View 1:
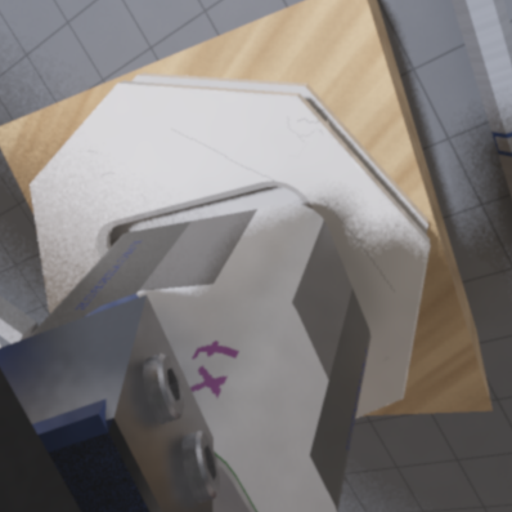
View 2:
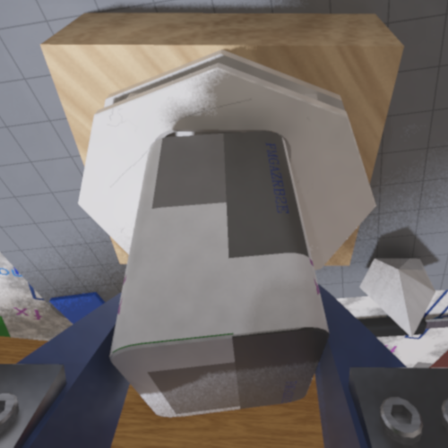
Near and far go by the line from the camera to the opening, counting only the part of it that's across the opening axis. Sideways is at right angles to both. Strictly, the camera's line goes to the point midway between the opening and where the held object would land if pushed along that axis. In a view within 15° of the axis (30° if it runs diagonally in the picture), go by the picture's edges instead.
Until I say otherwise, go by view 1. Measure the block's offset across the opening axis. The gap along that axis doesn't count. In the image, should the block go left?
Yes

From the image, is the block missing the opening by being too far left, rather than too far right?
No

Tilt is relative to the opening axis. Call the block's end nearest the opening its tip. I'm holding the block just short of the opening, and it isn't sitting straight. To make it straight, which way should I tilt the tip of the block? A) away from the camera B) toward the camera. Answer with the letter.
A

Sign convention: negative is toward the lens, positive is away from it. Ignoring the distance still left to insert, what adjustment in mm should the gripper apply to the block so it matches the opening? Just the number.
5
